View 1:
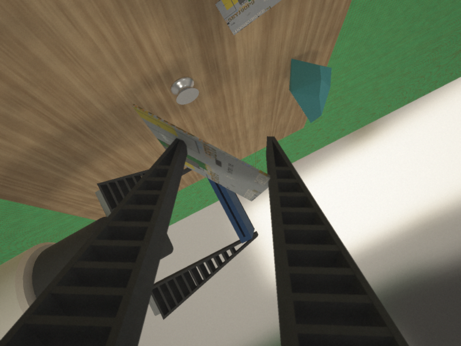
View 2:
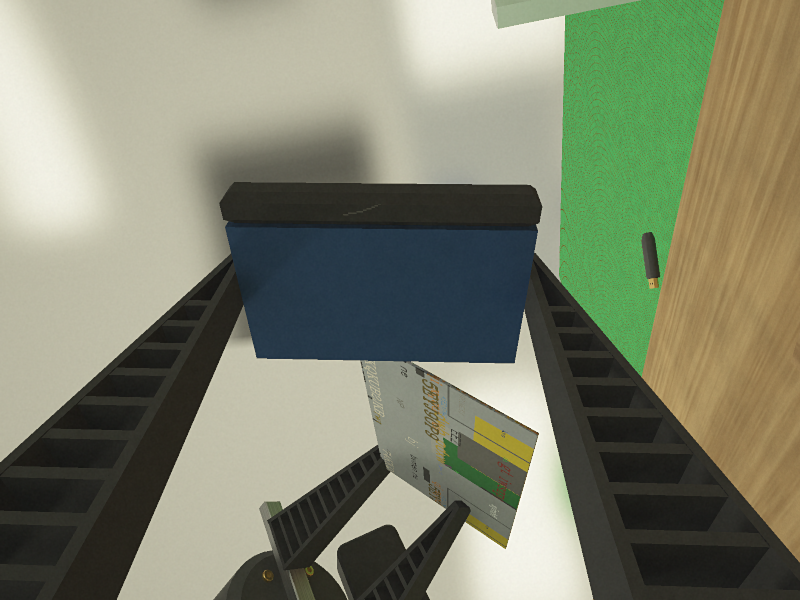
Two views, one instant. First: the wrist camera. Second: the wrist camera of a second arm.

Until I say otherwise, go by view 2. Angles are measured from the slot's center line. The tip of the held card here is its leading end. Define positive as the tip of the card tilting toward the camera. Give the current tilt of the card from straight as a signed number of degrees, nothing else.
11
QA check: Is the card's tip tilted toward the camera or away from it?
The tip is tilted 11° toward the camera.
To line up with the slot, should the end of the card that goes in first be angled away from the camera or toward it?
away
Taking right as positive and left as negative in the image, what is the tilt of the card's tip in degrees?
-3°
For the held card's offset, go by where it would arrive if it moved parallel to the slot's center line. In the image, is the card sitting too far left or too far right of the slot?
Right
